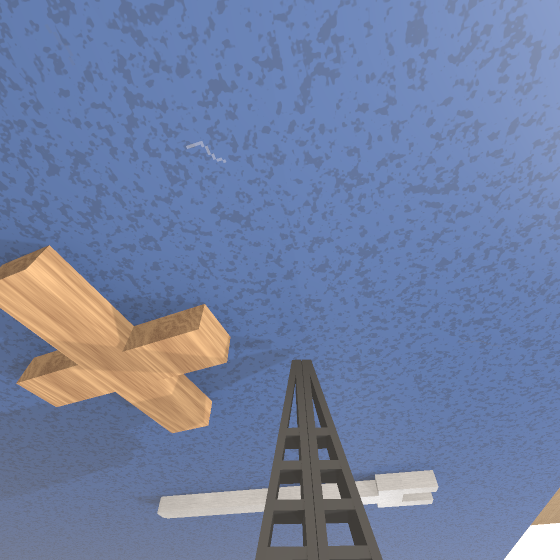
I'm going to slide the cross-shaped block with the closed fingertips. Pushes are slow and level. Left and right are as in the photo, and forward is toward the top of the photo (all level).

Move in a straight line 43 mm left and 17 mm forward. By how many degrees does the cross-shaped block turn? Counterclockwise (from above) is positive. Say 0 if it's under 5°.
15

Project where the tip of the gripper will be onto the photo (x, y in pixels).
[182, 336]

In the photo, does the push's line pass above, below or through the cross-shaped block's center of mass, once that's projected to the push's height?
Above it

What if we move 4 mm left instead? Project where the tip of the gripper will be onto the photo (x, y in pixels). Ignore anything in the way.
[289, 364]

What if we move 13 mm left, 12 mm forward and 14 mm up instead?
[266, 378]
